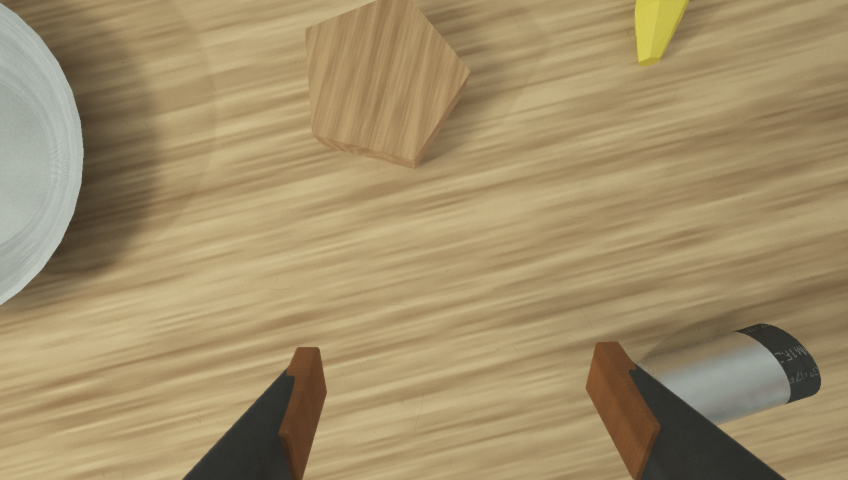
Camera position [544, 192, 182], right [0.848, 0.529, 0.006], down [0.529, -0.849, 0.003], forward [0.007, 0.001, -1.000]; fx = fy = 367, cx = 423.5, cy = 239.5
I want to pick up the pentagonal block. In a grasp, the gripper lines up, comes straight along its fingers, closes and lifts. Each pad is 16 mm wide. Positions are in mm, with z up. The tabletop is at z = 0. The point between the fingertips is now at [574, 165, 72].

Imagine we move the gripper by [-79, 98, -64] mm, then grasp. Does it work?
No

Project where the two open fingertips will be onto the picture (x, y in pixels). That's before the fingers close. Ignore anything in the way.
[328, 58] and [497, 56]

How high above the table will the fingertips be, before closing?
8 mm

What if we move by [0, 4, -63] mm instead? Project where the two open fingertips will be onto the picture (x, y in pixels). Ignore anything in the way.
[364, 315] and [533, 312]

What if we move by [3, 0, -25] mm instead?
[349, 350] and [566, 346]

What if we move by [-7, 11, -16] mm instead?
[334, 314] and [567, 311]

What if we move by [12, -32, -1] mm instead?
[301, 479] and [564, 474]

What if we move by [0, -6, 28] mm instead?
[275, 439] and [631, 432]

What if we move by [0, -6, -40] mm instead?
[342, 347] and [537, 344]

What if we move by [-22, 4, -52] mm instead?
[318, 293] and [499, 290]

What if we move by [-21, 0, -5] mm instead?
[272, 330] and [526, 325]
